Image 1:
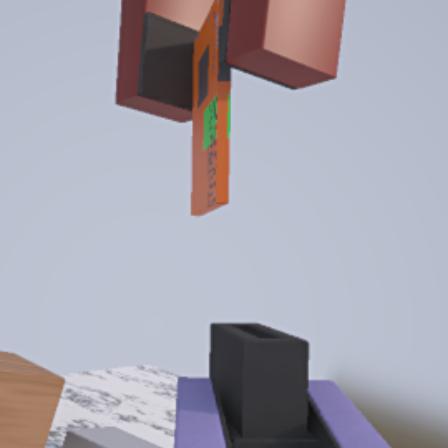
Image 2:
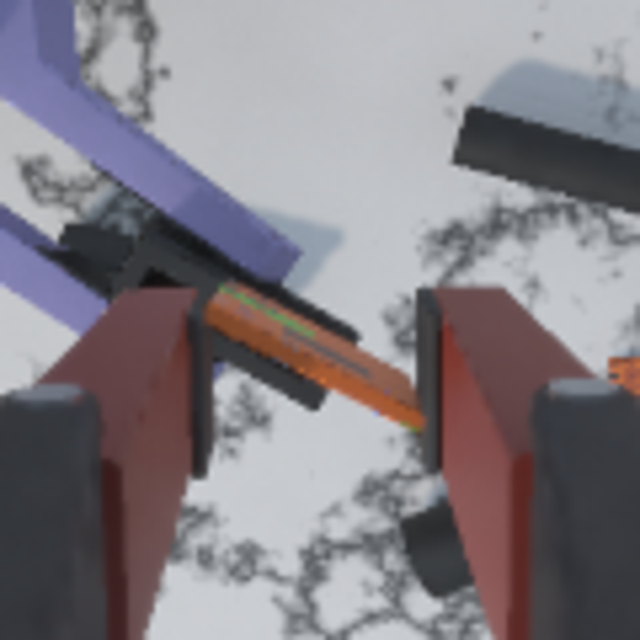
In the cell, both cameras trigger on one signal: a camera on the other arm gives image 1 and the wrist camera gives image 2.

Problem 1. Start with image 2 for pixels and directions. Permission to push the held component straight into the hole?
No. Roll the held component 2.1° clockwise, as seen from its rear end. Shift the held component 11 mm left and 1 mm down in the image. Then push it straight in.
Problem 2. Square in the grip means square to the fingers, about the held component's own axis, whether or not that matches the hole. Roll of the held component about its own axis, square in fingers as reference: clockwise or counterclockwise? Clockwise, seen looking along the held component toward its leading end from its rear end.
Clockwise
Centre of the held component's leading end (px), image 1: (207,210)
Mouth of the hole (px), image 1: (252,330)
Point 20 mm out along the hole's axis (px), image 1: (255,205)
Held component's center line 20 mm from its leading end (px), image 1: (209,91)
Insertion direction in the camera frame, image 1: [-0.01, 1.00, 0.08]
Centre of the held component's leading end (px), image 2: (314,334)
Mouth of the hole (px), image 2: (228,324)
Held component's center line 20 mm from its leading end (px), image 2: (314,354)
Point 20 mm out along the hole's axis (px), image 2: (218,340)
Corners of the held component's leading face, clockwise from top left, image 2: (228,278), (408,374), (400,389), (220,294)
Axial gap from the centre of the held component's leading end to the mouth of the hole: 20 mm
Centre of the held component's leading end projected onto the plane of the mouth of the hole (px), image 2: (314,318)
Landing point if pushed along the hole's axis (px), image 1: (205,325)
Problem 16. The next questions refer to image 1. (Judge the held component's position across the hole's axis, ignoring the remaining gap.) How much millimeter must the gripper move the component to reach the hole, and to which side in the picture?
8 mm to the right
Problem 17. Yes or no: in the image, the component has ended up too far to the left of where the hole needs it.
Yes
